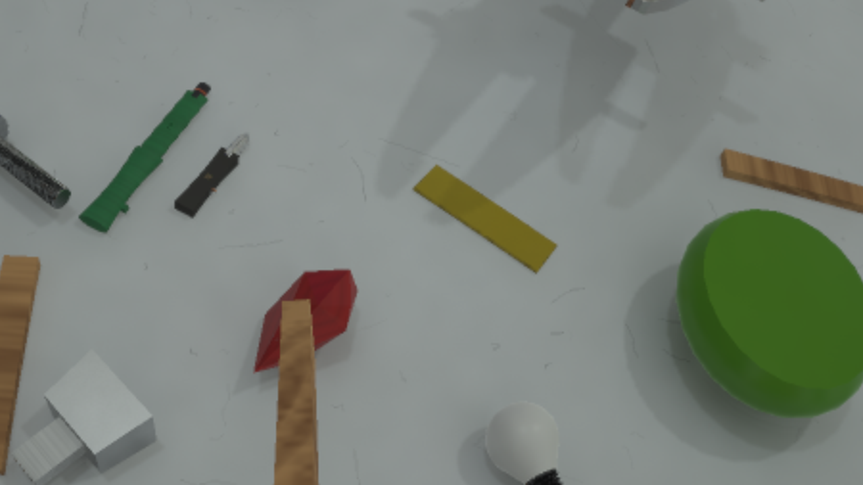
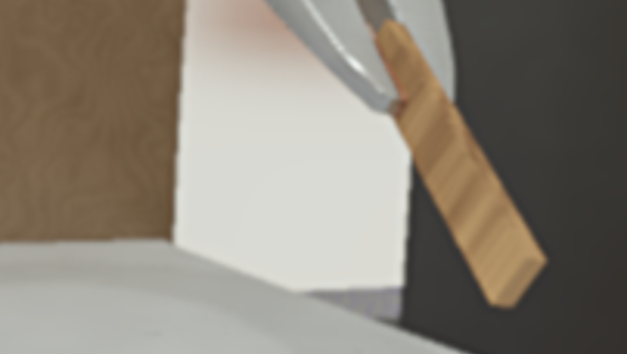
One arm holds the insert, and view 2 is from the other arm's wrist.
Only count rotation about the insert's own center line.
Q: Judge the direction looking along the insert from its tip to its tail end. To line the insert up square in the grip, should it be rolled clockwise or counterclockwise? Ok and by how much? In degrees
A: counterclockwise, 5°

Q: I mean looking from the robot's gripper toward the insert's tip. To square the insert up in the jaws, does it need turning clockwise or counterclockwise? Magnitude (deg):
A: clockwise, 5°

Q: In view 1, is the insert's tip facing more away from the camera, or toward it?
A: away

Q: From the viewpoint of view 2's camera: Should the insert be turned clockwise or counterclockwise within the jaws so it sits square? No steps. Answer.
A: counterclockwise
